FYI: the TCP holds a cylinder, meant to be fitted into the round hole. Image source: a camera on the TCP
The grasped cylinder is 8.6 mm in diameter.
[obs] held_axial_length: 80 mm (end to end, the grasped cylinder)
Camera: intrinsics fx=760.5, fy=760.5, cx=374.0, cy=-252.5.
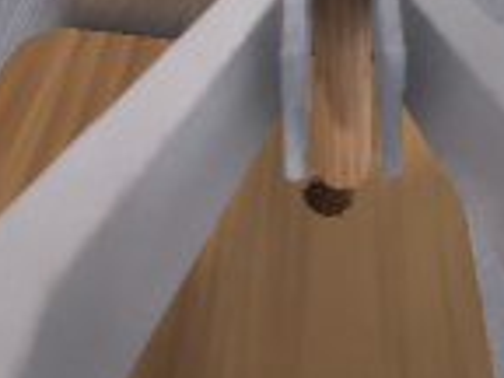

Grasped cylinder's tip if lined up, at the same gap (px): (343, 122)
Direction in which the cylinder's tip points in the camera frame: [-0.01, 0.93, 0.36]
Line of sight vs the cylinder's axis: 40°
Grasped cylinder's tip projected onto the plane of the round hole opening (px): (326, 239)
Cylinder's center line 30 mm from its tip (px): (342, 19)
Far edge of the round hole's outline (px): (332, 171)
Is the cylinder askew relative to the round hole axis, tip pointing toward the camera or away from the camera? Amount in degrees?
Away, 3°
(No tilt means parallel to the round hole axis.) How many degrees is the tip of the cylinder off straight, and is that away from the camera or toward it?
3°, away from the camera
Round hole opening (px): (327, 191)
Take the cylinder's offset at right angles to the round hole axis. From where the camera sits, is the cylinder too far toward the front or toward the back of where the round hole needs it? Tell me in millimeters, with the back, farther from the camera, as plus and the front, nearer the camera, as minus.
-9 mm
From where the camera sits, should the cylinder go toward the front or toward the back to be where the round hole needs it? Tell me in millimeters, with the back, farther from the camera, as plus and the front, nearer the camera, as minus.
+9 mm
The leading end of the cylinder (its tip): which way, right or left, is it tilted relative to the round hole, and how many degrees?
Right, 10°
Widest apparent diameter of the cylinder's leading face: 46 px
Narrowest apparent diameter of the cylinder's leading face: 39 px
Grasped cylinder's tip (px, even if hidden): (343, 168)
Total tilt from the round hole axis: 10°
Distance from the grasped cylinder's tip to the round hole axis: 9 mm
